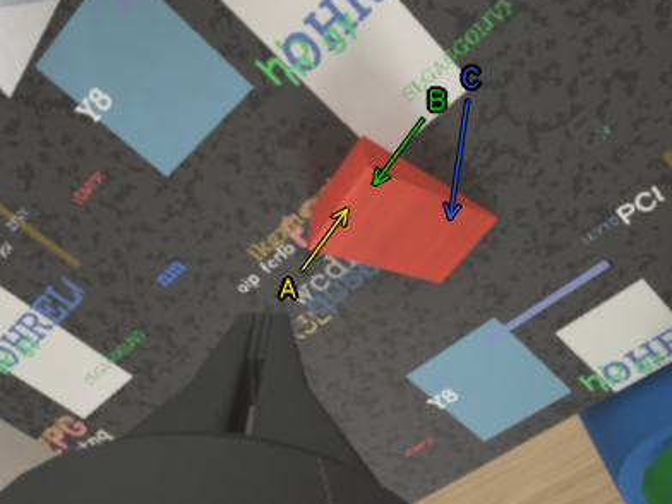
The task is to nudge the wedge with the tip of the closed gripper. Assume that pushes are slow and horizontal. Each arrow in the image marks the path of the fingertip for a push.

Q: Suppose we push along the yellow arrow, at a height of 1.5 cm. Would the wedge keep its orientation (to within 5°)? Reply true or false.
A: false
